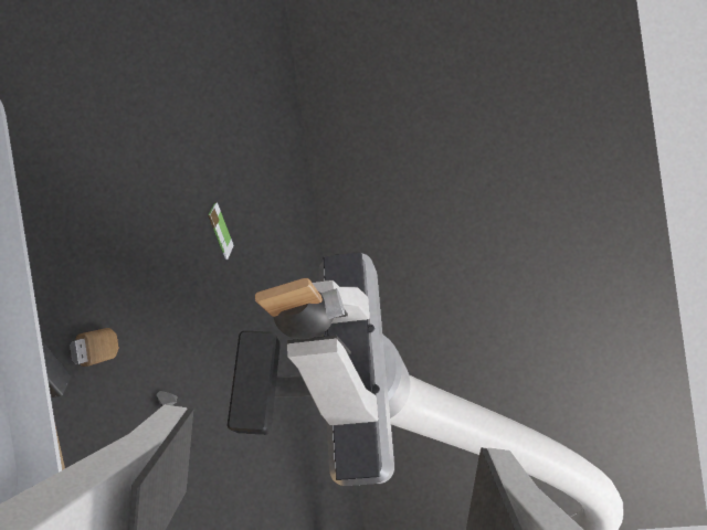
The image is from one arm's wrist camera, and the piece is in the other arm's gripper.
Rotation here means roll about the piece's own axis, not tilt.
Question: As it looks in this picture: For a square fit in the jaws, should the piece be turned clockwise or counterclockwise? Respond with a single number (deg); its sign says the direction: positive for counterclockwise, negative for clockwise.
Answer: -10
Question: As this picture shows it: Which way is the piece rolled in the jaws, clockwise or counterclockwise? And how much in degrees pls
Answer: Counterclockwise, 10°
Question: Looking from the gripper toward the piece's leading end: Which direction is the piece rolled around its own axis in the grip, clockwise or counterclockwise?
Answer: Clockwise
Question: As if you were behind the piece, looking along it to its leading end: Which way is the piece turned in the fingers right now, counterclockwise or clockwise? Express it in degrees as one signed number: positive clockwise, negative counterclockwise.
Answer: +10
